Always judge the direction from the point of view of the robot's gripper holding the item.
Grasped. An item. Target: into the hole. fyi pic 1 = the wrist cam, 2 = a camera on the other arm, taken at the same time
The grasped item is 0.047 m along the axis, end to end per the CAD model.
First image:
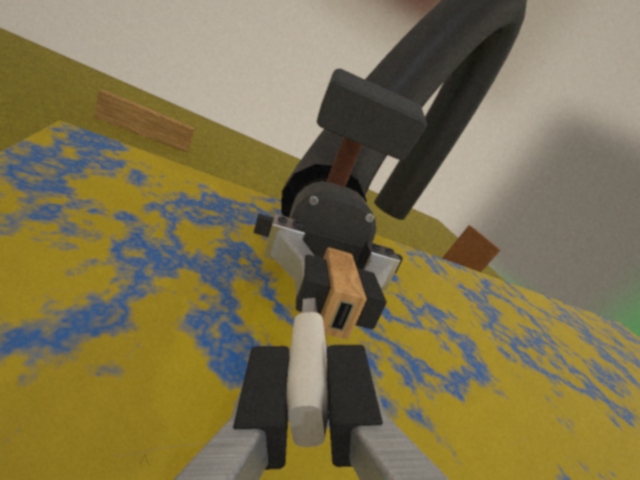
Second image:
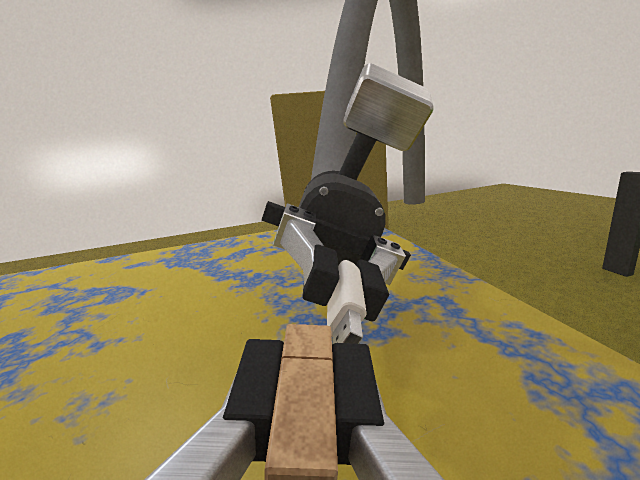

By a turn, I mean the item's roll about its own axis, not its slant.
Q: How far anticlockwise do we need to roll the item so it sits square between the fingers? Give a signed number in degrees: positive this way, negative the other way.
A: -6
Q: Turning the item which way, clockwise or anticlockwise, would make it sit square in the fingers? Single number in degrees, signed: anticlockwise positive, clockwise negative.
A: -6
